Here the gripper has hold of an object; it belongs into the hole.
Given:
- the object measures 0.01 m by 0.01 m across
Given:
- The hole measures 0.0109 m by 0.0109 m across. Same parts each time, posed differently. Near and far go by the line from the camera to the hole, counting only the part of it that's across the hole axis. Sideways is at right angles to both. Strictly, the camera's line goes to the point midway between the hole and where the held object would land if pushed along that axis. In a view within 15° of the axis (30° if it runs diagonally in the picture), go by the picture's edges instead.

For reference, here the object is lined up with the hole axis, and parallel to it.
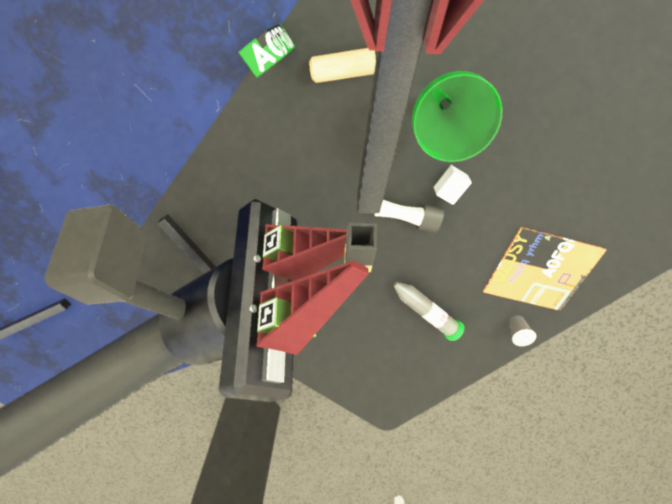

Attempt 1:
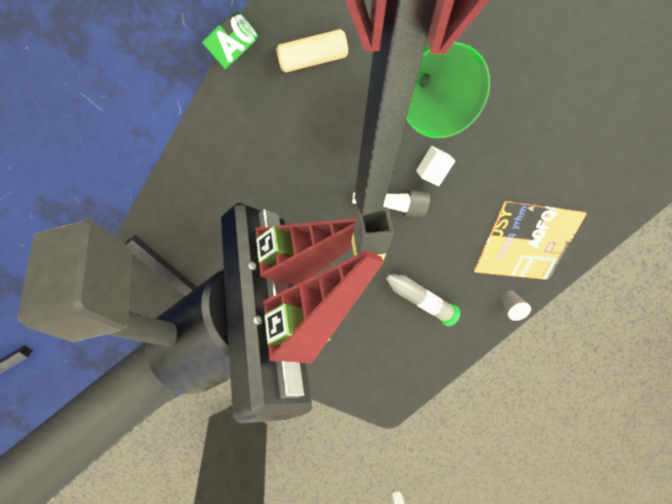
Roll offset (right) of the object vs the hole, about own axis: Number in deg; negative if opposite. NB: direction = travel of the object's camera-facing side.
+10.6

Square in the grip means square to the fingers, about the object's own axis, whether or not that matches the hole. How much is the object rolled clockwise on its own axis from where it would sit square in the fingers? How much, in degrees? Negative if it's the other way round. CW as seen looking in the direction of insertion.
-20.0

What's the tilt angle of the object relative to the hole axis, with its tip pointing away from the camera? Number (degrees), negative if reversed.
+1.6

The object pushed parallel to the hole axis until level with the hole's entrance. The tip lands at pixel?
(365, 217)

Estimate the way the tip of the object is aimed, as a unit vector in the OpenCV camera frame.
[-0.03, 0.42, 0.91]

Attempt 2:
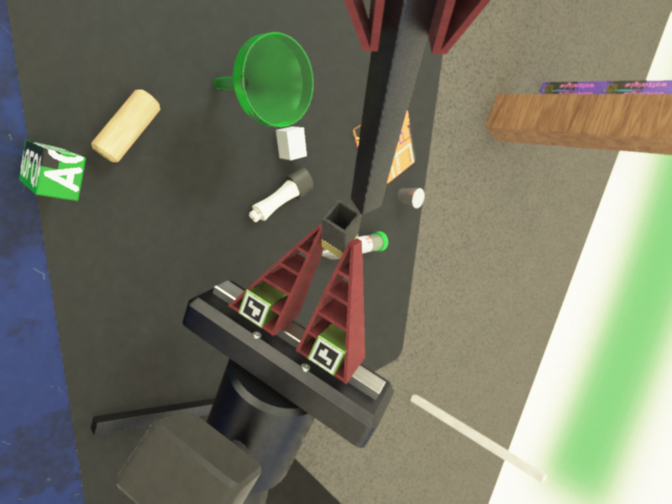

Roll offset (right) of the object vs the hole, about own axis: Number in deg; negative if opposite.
-25.8

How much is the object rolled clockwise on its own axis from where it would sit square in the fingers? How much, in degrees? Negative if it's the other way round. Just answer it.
-30.6

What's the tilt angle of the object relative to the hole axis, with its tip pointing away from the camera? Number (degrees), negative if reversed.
+0.3

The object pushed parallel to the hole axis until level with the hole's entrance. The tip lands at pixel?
(361, 226)

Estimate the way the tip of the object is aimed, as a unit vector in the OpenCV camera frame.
[-0.04, 0.42, 0.91]

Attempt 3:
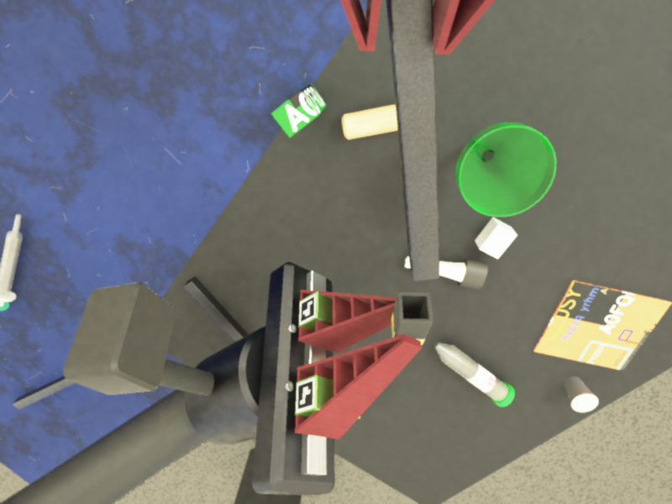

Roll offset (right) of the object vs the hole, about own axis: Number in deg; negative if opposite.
+3.2

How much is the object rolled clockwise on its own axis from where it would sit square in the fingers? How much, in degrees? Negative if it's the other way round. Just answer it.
-0.4

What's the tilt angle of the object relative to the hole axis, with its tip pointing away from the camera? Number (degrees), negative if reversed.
-13.8

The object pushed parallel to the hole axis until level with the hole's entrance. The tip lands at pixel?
(413, 303)

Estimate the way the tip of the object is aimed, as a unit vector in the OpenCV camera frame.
[0.18, 0.76, 0.63]

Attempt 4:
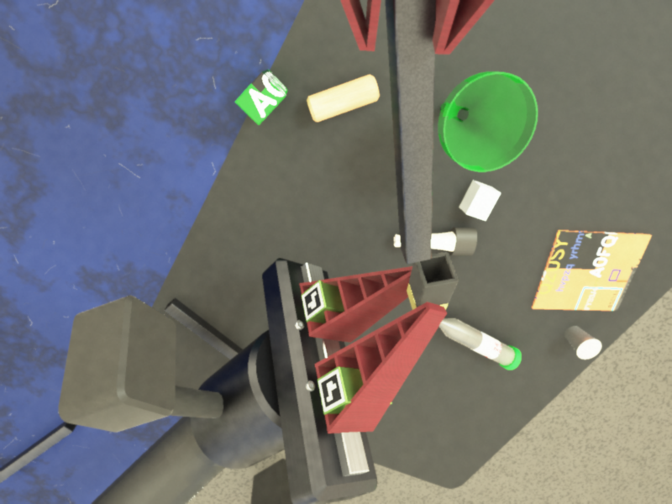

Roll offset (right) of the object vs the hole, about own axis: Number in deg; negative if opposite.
-0.5

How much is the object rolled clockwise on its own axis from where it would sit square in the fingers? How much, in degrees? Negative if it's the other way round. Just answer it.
-9.2

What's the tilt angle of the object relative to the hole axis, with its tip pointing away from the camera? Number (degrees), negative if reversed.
-8.1

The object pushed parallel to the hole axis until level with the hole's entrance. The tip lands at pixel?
(412, 263)

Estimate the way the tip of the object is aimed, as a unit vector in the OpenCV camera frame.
[0.16, 0.68, 0.72]

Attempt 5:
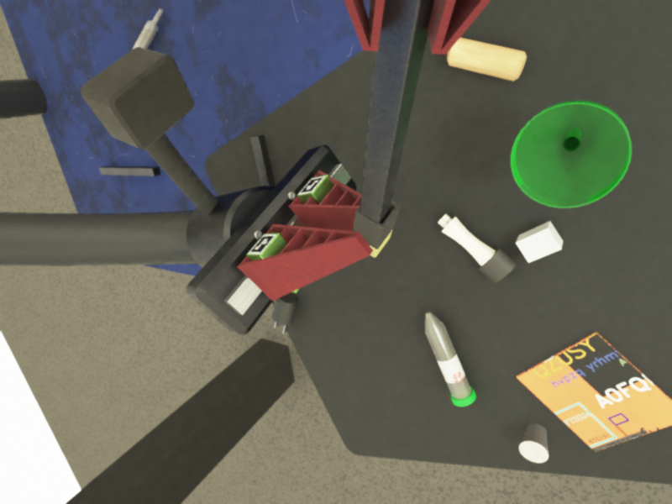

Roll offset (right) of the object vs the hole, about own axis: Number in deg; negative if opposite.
+2.0

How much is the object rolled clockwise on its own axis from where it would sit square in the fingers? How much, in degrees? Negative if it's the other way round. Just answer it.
+31.6

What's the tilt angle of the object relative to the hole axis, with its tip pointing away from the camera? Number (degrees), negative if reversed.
-1.4

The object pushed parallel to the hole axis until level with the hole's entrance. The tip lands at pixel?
(374, 212)

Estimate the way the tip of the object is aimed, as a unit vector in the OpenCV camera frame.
[0.00, 0.45, 0.89]

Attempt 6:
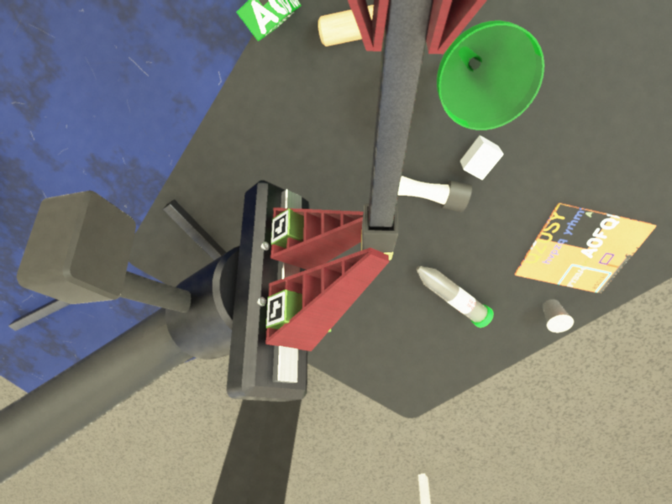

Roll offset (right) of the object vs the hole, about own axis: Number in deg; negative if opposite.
0.0

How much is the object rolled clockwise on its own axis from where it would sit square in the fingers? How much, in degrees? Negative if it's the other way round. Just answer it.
+0.3

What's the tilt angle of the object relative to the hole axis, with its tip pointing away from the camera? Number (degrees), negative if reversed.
-7.3

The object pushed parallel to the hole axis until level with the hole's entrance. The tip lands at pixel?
(380, 218)

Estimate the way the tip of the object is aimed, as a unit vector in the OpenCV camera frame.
[0.02, 0.50, 0.87]

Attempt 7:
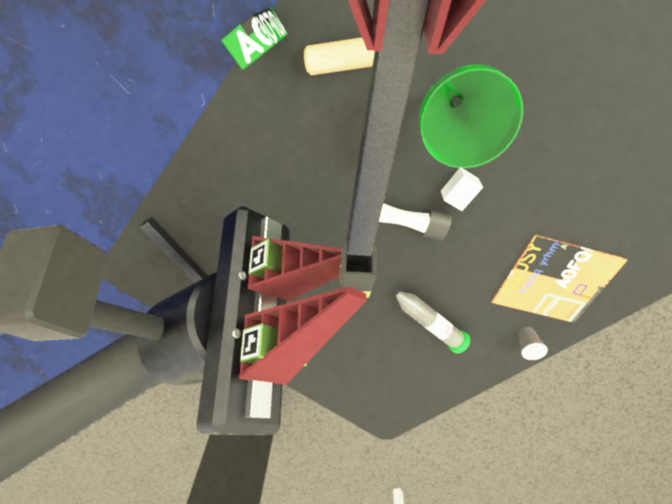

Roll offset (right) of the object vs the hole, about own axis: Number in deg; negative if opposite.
+0.6

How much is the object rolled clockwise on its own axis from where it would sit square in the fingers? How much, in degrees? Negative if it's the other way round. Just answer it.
-0.4

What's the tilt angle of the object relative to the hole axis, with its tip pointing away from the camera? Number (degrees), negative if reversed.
-17.0

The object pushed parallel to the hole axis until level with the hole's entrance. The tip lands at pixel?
(357, 255)

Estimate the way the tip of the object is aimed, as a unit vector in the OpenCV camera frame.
[-0.08, 0.64, 0.76]
